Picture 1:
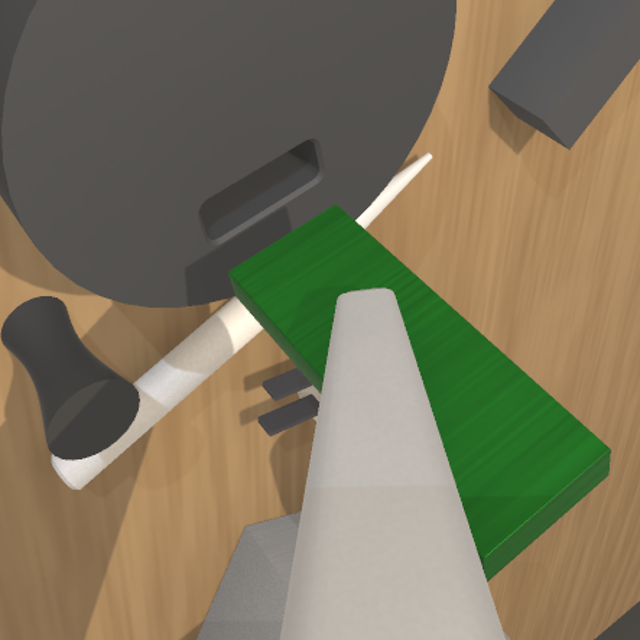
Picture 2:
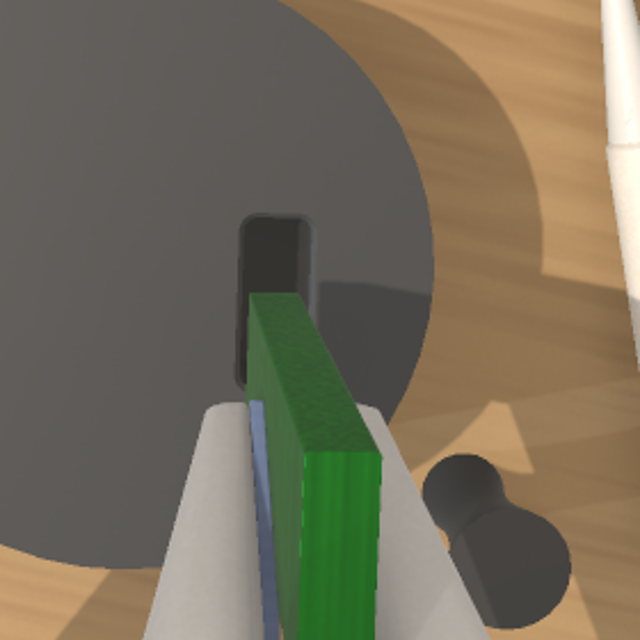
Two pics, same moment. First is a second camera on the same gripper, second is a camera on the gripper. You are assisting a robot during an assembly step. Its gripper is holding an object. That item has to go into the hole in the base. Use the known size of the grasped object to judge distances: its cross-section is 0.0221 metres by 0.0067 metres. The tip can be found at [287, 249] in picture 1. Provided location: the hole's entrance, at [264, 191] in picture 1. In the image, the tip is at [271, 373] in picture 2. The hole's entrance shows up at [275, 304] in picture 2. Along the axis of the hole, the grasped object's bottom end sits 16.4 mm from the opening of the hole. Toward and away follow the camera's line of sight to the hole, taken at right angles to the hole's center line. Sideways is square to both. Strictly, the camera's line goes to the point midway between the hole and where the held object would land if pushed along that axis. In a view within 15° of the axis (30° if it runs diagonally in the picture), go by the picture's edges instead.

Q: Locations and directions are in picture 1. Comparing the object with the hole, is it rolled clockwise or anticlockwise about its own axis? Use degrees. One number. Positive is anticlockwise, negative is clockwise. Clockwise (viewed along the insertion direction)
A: 0
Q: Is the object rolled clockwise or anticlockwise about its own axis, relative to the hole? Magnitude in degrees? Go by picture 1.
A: 0°
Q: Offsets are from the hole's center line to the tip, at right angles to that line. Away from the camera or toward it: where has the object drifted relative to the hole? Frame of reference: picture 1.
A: Toward it
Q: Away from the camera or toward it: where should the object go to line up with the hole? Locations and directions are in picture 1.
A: Away from it
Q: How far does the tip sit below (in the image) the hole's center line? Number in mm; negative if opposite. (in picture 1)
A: 4.5
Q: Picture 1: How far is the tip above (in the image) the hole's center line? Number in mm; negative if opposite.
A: -4.5
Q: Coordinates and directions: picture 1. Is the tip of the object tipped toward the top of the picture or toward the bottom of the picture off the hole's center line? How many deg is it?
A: Up, 1°
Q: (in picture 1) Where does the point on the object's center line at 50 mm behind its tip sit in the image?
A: [495, 460]
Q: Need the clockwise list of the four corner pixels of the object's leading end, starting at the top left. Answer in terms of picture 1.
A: [227, 271], [336, 202], [342, 229], [236, 298]
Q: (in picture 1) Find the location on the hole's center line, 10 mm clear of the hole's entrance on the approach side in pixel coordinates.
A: [294, 220]
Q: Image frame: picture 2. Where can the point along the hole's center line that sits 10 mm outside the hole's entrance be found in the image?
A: [282, 321]
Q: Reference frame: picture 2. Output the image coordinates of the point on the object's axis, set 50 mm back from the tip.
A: [323, 529]
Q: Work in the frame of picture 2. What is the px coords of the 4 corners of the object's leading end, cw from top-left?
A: [249, 292], [299, 292], [293, 454], [243, 454]
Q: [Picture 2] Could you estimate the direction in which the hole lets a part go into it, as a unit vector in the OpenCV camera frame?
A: [-0.04, -0.09, 1.00]
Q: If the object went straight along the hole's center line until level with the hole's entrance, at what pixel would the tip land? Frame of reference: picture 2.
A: [262, 341]
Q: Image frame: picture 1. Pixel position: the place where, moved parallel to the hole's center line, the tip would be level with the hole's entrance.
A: [236, 200]
